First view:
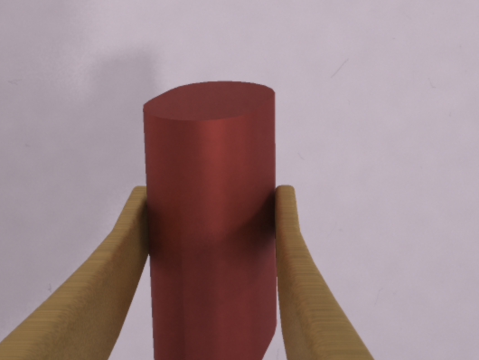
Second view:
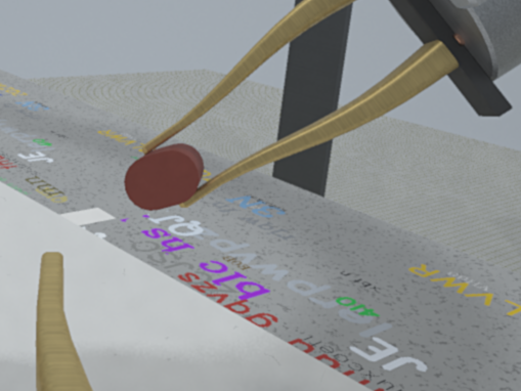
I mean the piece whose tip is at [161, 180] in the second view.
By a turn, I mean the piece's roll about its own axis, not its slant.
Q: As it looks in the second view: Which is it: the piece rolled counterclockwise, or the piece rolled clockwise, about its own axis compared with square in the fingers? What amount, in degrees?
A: 18.1° clockwise
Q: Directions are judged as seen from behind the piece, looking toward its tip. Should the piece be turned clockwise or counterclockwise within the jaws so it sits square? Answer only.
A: Clockwise
